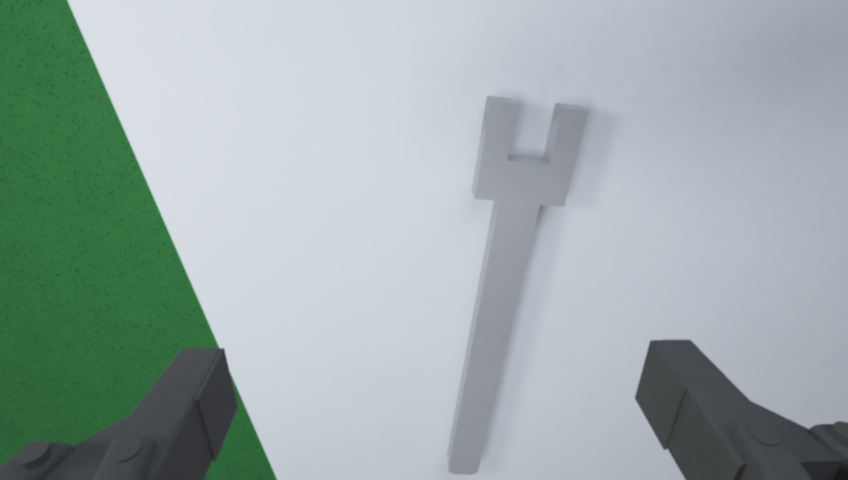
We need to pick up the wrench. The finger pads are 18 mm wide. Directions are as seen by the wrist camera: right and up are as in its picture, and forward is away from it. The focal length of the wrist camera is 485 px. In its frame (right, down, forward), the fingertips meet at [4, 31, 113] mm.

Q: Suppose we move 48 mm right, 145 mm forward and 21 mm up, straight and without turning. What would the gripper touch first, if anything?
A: Nothing
